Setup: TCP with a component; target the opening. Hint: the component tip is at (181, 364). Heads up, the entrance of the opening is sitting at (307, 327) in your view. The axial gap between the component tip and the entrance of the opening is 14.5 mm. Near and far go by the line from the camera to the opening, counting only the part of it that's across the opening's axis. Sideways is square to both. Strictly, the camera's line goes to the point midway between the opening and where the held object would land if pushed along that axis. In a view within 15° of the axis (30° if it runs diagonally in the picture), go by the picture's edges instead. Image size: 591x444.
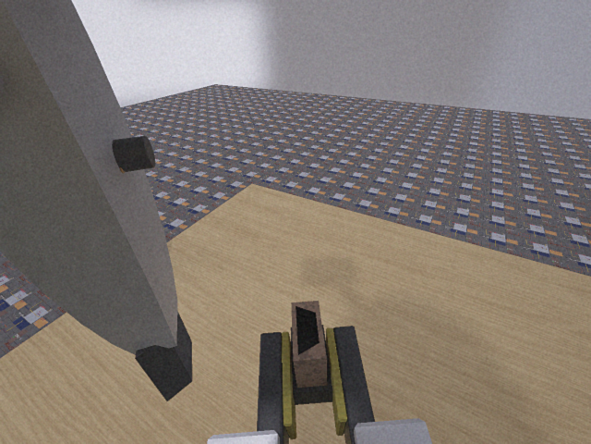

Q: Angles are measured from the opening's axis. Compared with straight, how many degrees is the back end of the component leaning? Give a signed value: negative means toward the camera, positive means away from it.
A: -2°

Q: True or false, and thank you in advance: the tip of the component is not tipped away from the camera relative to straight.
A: False

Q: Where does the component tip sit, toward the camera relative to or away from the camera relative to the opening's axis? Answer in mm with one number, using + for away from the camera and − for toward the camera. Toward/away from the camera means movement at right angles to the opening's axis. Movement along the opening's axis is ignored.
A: -5.8

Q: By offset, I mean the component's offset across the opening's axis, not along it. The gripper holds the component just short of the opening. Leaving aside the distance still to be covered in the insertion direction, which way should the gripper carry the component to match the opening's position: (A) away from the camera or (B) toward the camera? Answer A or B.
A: A

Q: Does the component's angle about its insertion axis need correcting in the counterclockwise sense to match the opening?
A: No.

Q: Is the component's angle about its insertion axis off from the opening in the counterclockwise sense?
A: Yes.

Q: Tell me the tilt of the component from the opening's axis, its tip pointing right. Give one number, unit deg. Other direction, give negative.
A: -2

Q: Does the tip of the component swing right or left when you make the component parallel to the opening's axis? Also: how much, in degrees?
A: right, 2°
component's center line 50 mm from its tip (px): (62, 153)
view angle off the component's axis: 34°
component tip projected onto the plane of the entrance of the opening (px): (199, 393)
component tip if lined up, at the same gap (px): (304, 296)
